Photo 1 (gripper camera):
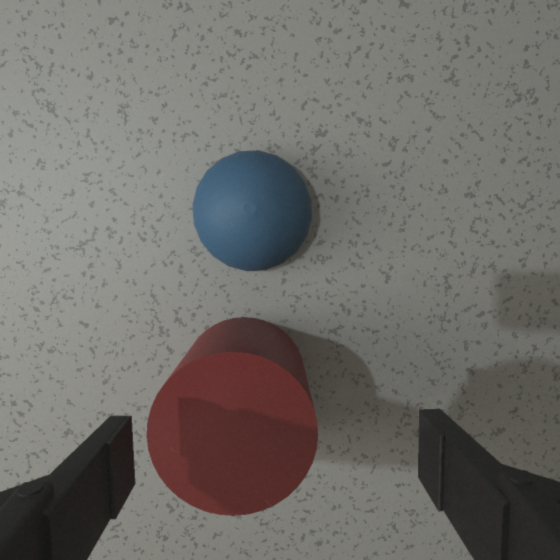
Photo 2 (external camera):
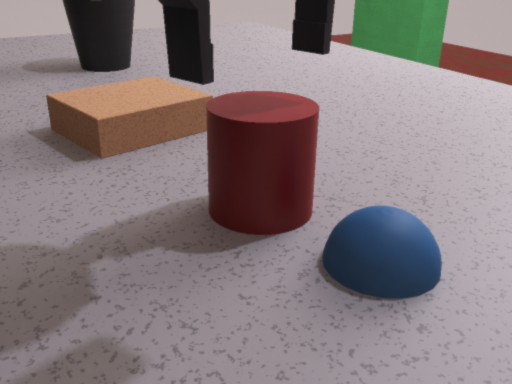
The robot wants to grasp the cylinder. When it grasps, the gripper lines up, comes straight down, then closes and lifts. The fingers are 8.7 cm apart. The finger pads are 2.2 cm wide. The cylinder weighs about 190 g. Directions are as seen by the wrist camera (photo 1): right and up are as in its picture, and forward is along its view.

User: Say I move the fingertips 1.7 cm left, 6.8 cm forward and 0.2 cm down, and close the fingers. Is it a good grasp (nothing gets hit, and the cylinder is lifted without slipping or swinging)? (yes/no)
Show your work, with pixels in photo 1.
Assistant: Open fingertips: (147, 394) and (334, 390)
Their height above the table: 2.5 cm
Way in: clear.
The fingers overlap it by 4.1 cm from their tips.
Width at the pads: 6.3 cm
Once gripped, the pads press on it head-on.
Weight: about 190 g
Center of mass: (239, 401), 0.1 cm horizontally from the middle of where it's gripped
The pads can hold that.
Answer: yes

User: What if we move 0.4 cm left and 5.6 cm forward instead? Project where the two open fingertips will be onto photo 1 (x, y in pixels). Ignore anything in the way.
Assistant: (169, 398) and (367, 394)

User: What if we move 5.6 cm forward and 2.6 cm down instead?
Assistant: (177, 458) and (376, 454)

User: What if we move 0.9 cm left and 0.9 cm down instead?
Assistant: (103, 478) and (387, 471)

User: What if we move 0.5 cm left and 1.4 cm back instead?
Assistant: (97, 469) and (415, 462)

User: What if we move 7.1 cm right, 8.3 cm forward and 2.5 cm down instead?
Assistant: (332, 433) and (504, 429)
